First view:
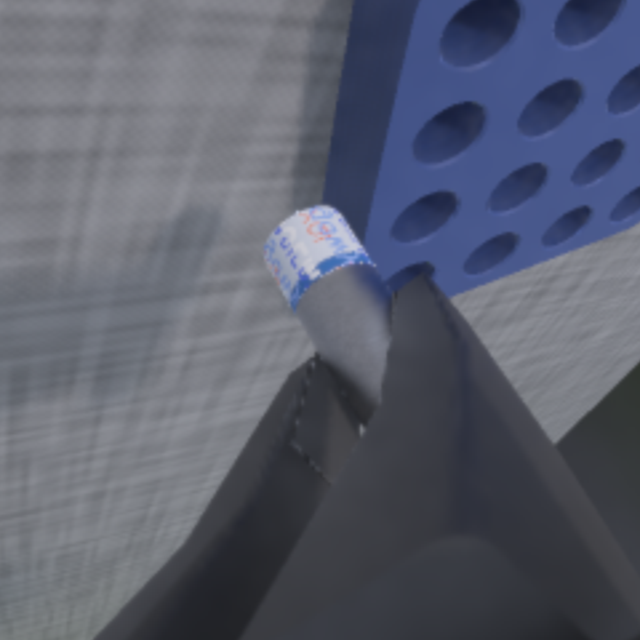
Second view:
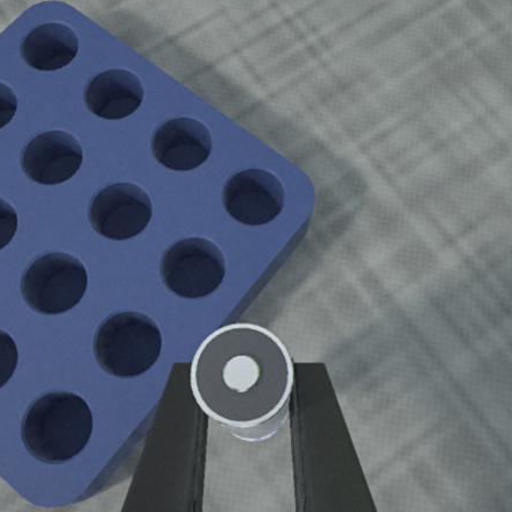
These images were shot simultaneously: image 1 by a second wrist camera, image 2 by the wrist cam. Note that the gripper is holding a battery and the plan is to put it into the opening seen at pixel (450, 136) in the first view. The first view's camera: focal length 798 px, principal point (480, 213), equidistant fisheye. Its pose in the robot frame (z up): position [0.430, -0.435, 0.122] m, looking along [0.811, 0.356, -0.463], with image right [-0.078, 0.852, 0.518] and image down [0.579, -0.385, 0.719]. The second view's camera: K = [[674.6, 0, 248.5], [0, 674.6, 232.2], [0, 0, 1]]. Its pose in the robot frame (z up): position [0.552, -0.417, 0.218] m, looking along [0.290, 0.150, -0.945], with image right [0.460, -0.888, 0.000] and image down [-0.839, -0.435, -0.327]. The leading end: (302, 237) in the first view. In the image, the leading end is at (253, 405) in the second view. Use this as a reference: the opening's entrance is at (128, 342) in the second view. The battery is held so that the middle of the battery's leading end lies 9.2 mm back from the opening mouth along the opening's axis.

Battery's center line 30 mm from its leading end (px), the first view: (373, 351)
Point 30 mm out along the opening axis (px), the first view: (523, 233)
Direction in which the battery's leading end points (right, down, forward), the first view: [-0.55, -0.70, 0.46]
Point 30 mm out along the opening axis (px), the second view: (107, 322)
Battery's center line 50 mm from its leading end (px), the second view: (245, 383)
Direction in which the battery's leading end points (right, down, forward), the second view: [0.04, 0.33, 0.94]
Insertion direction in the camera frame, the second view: [0.00, 0.33, 0.95]
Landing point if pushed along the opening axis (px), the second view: (253, 408)
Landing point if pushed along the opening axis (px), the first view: (285, 205)

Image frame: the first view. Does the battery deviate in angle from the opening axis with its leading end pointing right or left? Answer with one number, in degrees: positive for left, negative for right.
2

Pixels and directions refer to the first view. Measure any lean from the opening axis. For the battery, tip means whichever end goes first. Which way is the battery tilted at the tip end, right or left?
Left

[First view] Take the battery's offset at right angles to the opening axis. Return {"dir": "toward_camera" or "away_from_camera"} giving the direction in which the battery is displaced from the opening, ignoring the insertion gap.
{"dir": "toward_camera"}

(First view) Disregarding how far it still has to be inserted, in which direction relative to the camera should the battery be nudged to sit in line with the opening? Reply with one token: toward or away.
away
